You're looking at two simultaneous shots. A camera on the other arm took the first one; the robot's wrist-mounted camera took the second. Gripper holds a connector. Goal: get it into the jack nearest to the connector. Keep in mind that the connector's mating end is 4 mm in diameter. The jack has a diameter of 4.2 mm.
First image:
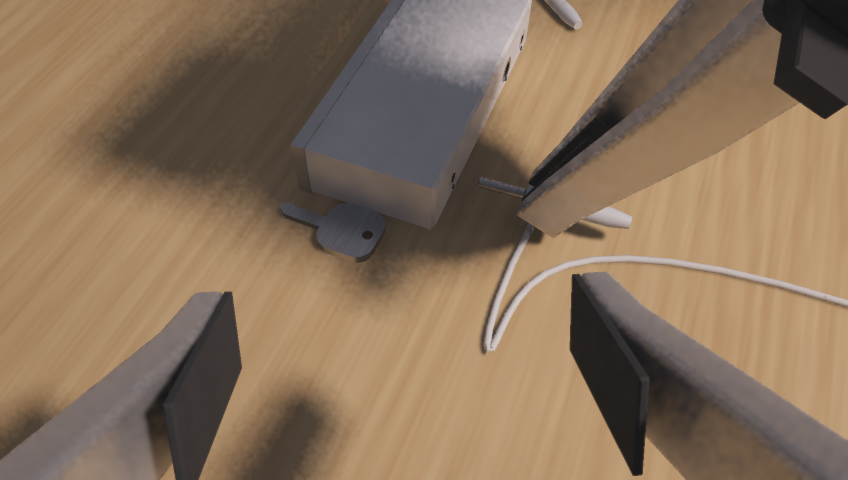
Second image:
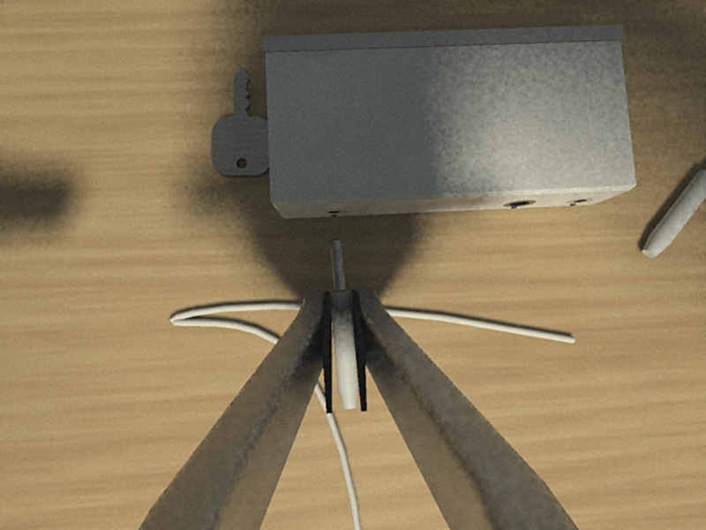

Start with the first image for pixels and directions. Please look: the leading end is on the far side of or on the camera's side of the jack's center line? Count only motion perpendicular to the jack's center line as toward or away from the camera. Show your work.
The first image: leading end at (478, 181), jack at (453, 177)
The second image: leading end at (335, 239), jack at (333, 212)
Let g be the gap along the axis, d the offset away from the first image's camera, and s the offset downward in the first image
s ≈ -1.2 mm
In the first image it looks 9.4 mm out along the axis: 0.98 g + 0.2 d = 9.4
In the second image it looks 0.0 mm across the axis (right is positive): 0.65 d - 0.76 s = 0.0
Solving: g = 9.9 mm, d = -1.4 mm
=> camera's side
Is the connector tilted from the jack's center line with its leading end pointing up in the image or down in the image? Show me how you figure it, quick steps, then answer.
Leading end at (478, 181)
50 mm back along its center line: (613, 218)
If it were straight, that would be at (612, 222)
The difference has a component of 4.2 px up in the image
At about 2.83 px/mm, that's 4.2 / 2.83 = 1.5 mm
Its back end leans asin(1.5 / 50) = 2° that way, so its leading end points down in the image
=> down
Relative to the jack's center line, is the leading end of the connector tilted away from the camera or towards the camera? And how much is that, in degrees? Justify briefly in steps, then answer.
If it were straight, the connector would be seen about 81° from end-on
It's seen about 82° from end-on
Its back end leans 82 - 81 = 1° away from the camera, so its leading end points towards the camera
=> 1 deg towards
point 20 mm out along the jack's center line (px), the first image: (504, 193)
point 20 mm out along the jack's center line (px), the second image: (336, 269)
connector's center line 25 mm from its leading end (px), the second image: (341, 312)
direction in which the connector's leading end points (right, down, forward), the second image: [-0.09, -0.99, 0.08]
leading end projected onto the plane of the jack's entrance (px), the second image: (333, 210)
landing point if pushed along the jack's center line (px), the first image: (453, 174)
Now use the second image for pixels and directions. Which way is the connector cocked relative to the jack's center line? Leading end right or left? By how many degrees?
2 deg left
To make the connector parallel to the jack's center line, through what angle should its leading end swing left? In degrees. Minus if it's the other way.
-2
